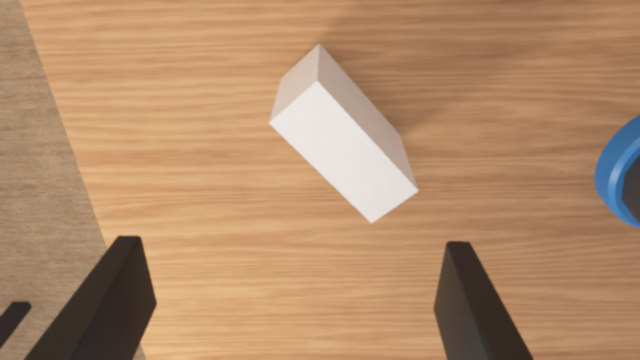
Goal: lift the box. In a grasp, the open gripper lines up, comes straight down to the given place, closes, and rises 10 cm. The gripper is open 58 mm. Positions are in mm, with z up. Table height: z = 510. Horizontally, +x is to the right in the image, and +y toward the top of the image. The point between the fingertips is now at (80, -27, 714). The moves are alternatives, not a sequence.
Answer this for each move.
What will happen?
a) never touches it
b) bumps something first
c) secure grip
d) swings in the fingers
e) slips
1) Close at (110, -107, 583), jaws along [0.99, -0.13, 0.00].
a
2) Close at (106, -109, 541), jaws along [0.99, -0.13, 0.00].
e
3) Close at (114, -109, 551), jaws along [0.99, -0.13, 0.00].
e
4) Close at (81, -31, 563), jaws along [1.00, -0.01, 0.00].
e
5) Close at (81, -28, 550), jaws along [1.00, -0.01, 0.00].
e
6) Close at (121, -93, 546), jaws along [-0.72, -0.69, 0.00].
c
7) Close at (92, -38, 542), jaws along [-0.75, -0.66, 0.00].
b
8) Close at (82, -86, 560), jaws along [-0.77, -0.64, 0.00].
b
